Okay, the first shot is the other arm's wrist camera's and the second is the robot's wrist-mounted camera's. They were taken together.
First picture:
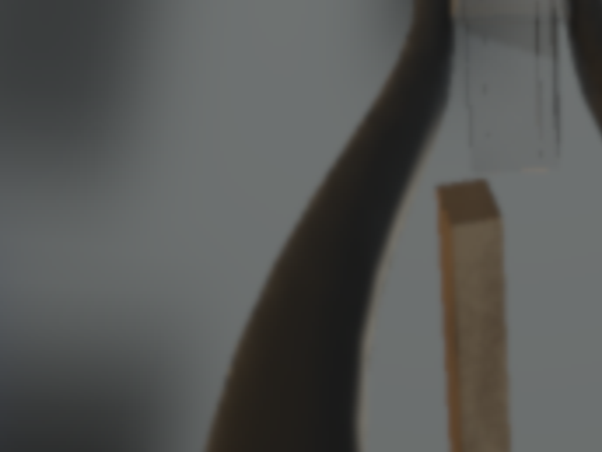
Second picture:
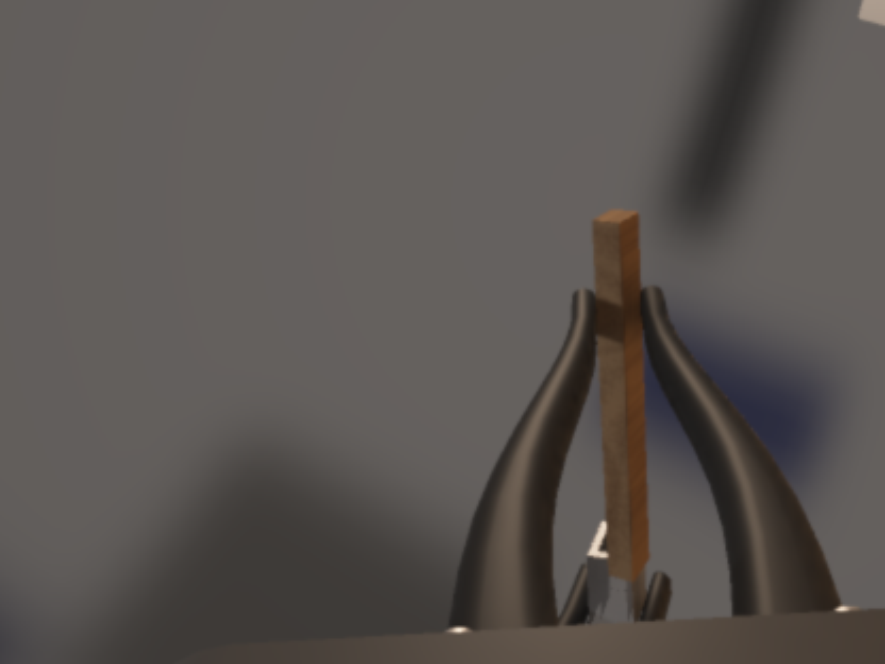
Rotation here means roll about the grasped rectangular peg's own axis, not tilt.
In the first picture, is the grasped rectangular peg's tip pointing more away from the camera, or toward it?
toward
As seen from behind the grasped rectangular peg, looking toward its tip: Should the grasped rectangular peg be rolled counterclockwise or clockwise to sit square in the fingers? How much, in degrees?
counterclockwise, 28 degrees
